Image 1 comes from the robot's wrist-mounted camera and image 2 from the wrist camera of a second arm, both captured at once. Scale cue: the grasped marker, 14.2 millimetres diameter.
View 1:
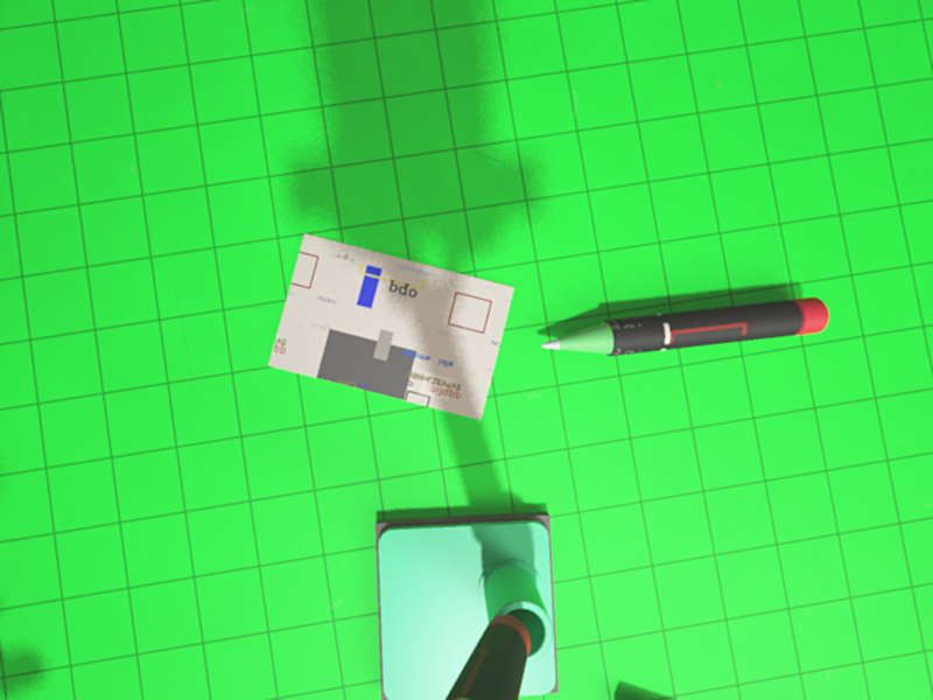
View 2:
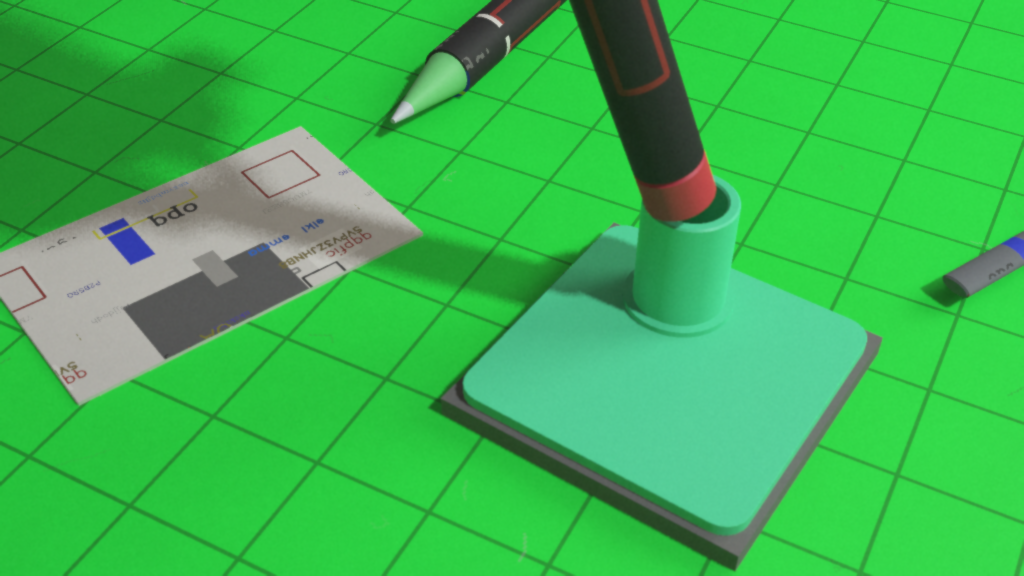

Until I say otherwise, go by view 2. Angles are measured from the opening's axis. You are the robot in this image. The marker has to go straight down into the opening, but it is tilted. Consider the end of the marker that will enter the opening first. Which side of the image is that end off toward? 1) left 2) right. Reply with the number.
2
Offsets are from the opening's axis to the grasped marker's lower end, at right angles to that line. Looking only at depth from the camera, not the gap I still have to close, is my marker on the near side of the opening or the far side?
It's on the near side.
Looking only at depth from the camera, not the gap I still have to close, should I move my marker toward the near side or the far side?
Toward the far side.
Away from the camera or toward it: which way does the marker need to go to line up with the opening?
away
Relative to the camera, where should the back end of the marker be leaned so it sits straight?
Away from the camera
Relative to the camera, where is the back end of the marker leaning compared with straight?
Toward the camera
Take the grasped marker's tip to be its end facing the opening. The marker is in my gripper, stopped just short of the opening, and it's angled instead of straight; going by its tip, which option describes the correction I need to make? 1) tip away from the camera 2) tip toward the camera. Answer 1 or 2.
2
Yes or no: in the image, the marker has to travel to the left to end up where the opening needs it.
No
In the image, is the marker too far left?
Yes
